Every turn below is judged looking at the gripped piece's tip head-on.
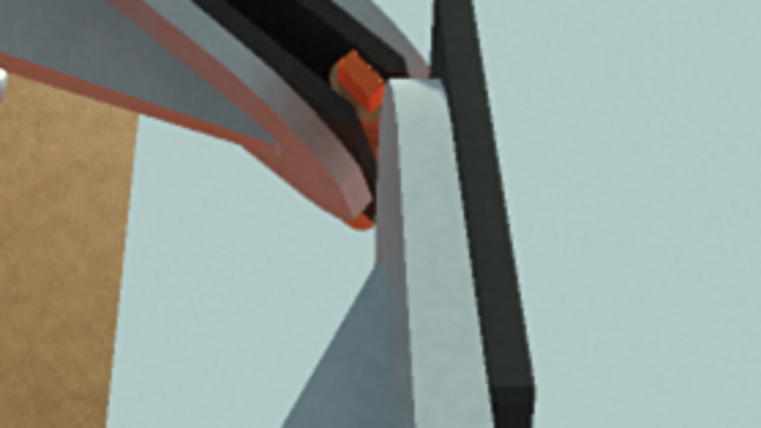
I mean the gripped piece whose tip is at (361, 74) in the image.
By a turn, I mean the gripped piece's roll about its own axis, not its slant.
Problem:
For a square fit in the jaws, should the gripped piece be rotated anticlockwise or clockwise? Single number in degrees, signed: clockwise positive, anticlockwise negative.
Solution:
-6
